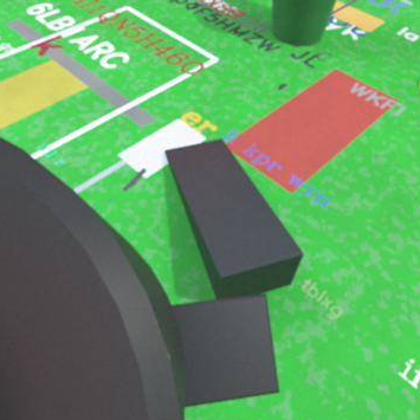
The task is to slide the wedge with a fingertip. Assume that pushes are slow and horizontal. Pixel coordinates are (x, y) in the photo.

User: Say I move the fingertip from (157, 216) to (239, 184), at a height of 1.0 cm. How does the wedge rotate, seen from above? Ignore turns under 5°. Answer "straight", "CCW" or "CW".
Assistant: CW
